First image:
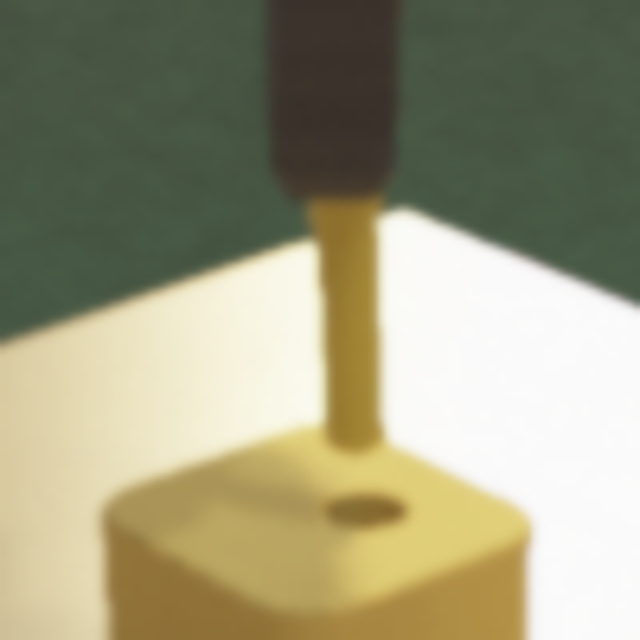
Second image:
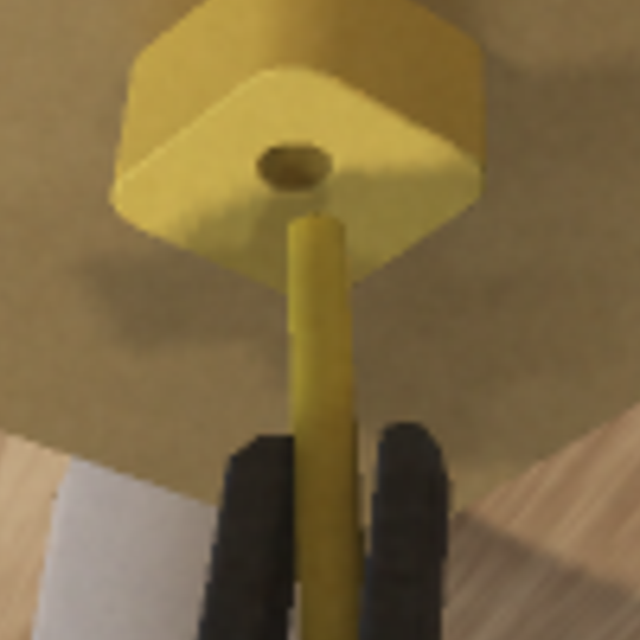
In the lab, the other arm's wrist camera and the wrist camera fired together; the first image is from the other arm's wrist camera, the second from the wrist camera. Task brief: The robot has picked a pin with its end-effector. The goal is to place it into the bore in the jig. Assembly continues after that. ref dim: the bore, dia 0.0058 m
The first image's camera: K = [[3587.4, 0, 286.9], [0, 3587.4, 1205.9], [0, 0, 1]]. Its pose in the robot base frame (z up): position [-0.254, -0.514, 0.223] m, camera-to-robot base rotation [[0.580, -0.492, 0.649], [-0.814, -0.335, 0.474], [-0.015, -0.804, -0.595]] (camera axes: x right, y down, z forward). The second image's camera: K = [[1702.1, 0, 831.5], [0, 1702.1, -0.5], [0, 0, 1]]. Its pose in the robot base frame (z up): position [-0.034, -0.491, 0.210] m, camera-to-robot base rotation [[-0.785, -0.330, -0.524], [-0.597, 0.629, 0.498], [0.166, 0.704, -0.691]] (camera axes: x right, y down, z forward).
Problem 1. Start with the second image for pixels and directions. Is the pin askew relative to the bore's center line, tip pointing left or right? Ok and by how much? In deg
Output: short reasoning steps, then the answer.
Tip at (315, 225)
30 mm back along its center line: (332, 594)
If it were straight, that would be at (295, 594)
The difference has a component of 37.2 px right
At about 16.07 px/mm, that's 37.2 / 16.07 = 2.3 mm
Its tail end leans asin(2.3 / 30) = 4° that way, so its tip points left
=> left, 4°

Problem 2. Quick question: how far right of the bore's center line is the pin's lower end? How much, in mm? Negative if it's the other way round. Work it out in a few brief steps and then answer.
Tip at (315, 225), bore at (295, 168)
Gap along the axis ≈ 5.4 mm
Pushed straight in, it lands at (318, 170)
Its miss has a component of 23.3 px right
Scale that way ≈ 13.26 px/mm
Offset = 23.3 / 13.26 = 1.8 mm
=> +1.8
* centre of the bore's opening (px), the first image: (365, 509)
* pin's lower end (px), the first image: (355, 444)
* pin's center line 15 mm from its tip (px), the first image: (347, 226)
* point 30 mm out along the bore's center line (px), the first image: (364, 56)
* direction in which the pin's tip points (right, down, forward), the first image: [0.05, 0.76, 0.65]
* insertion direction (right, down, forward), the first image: [0.02, 0.80, 0.59]
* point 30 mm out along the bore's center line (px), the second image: (272, 516)
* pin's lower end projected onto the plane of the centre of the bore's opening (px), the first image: (356, 521)
